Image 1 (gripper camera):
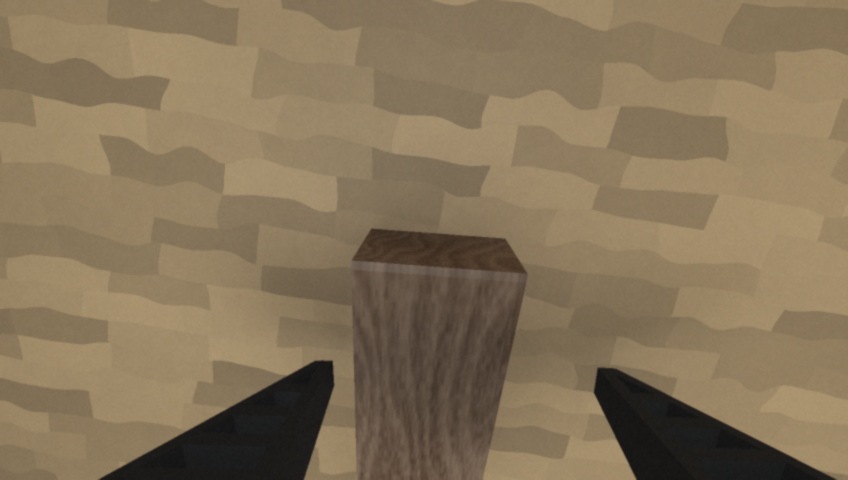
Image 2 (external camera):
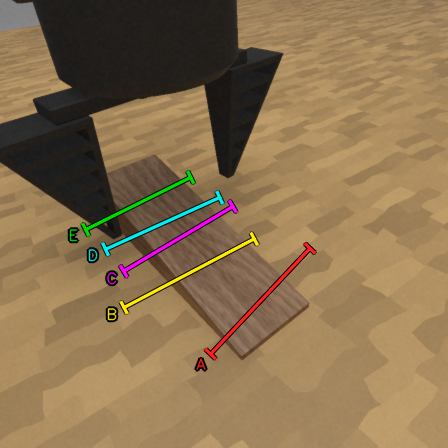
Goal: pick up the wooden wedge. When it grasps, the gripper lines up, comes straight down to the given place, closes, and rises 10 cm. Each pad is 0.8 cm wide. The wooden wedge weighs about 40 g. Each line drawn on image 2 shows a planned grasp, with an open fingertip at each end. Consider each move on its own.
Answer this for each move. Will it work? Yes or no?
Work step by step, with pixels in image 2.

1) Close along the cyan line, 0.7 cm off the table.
Open fingertips: (105, 249) and (219, 197)
Way in: clear.
The fingers overlap it by 1.4 cm from their tips.
Width at the pads: 3.6 cm
Once gripped, the pads press on it head-on.
Weight: about 40 g
Center of mass: (172, 226), 0.8 cm horizontally from the middle of where it's gripped
The pads can hold that.
Answer: Yes

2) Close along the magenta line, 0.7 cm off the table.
Open fingertips: (123, 271) and (232, 206)
Way in: clear.
The fingers overlap it by 1.1 cm from their tips.
Width at the pads: 3.6 cm
Once gripped, the pads press on it head-on.
Weight: about 40 g
Center of mass: (172, 226), 0.8 cm horizontally from the middle of where it's gripped
The pads can hold that.
Answer: Yes
